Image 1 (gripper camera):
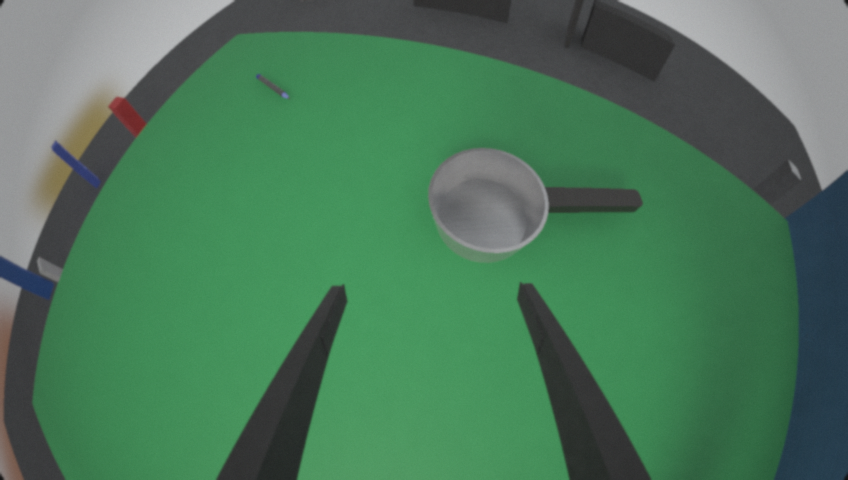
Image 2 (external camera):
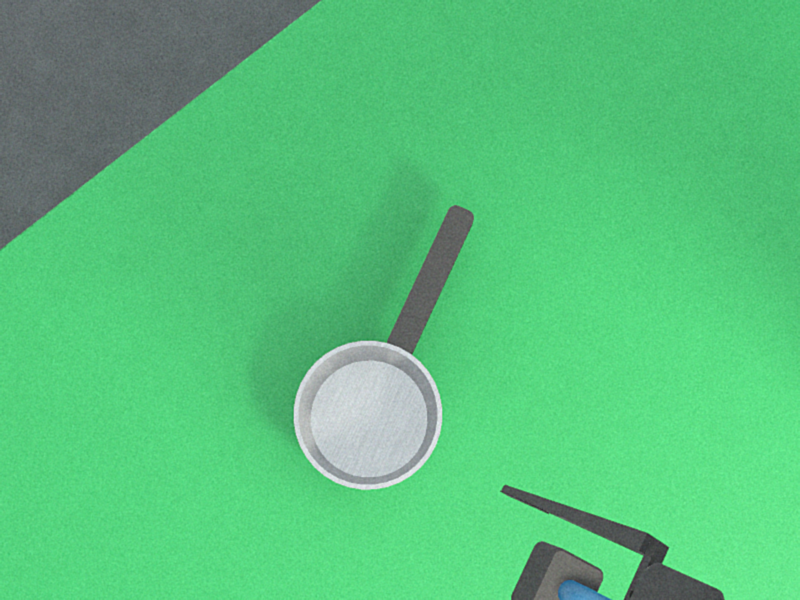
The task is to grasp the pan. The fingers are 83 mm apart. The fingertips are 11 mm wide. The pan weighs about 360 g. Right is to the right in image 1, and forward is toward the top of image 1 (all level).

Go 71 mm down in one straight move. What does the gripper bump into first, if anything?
Nothing
